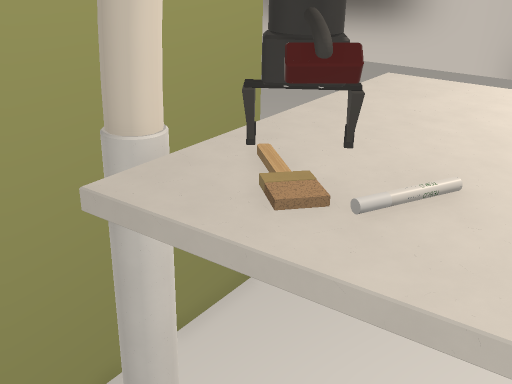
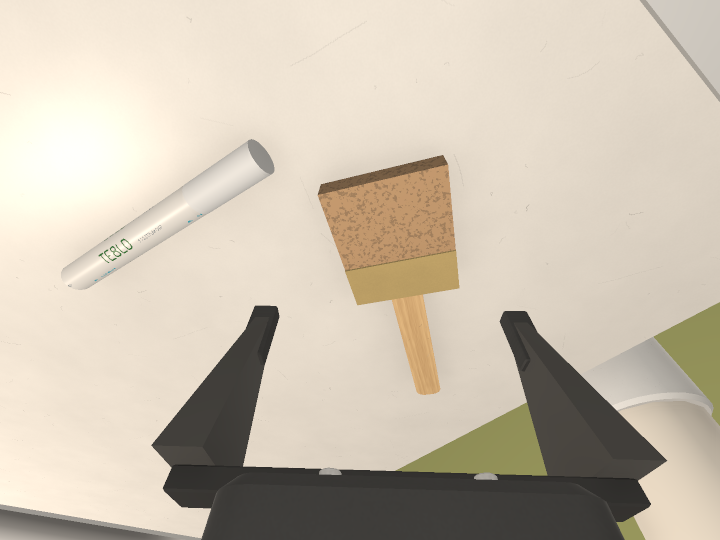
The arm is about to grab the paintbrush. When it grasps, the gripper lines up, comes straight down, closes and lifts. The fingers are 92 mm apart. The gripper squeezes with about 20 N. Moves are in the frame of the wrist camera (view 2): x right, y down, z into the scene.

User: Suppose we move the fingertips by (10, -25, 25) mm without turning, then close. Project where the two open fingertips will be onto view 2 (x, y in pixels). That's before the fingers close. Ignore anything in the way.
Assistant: (312, 254) and (499, 258)

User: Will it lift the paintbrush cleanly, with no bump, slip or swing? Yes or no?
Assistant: No
